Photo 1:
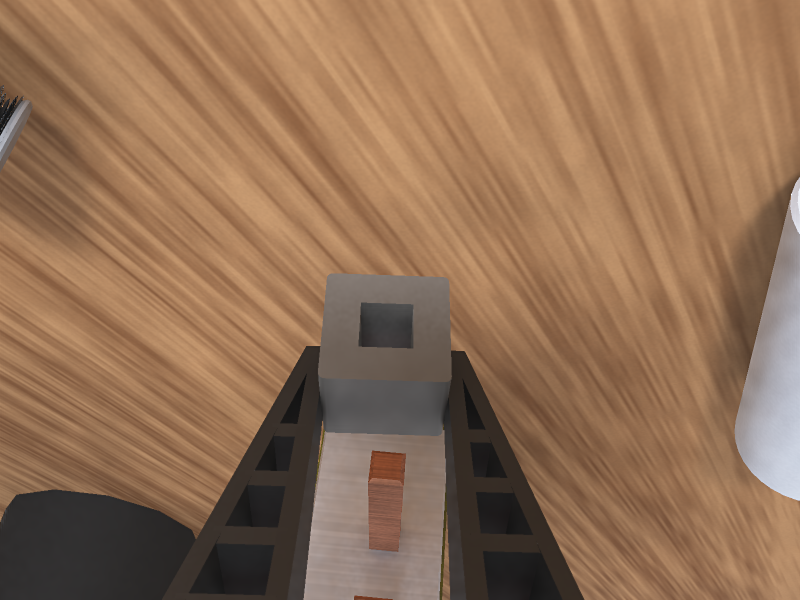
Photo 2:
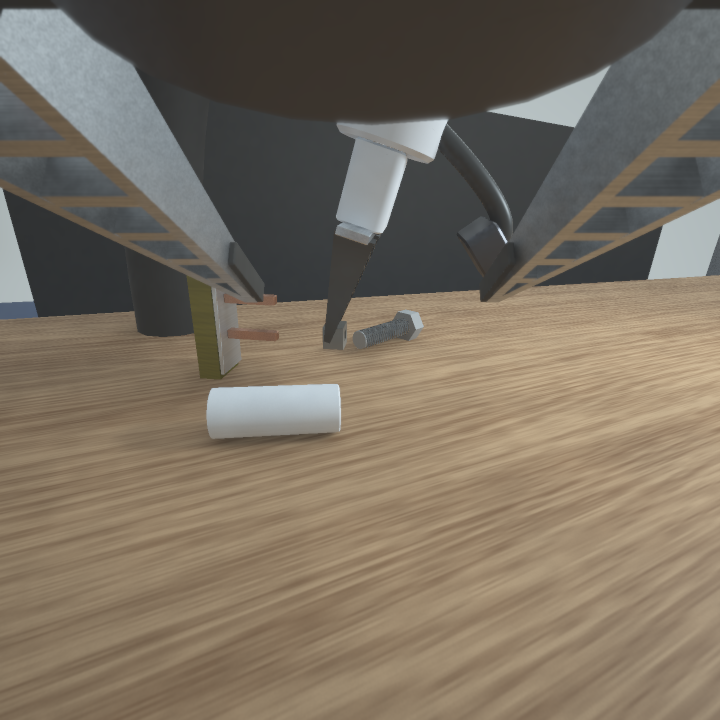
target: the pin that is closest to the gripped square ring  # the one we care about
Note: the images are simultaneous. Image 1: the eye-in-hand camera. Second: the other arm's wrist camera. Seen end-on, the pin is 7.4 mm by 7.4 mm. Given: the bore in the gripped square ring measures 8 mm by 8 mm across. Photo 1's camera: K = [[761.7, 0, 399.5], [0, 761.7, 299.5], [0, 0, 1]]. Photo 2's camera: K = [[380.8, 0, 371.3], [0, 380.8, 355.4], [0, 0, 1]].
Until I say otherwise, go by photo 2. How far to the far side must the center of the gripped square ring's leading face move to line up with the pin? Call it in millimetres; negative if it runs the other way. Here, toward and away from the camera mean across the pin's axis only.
1
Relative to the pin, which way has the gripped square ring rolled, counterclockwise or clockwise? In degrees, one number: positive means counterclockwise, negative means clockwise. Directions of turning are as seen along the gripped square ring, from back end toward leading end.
4
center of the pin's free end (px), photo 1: [387, 466]
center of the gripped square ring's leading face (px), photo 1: [384, 383]
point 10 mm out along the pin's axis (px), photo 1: [388, 445]
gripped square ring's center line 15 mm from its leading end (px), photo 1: [386, 332]
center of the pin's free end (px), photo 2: [277, 335]
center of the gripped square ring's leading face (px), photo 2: [325, 334]
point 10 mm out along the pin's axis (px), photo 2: [289, 336]
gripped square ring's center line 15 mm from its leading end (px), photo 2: [342, 335]
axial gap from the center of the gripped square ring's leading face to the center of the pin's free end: 40 mm
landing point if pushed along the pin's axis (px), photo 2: [277, 331]
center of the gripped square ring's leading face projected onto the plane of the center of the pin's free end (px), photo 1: [382, 482]
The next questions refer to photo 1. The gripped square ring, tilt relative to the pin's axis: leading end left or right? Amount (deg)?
0°
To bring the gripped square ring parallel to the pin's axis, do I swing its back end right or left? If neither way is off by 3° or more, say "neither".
neither
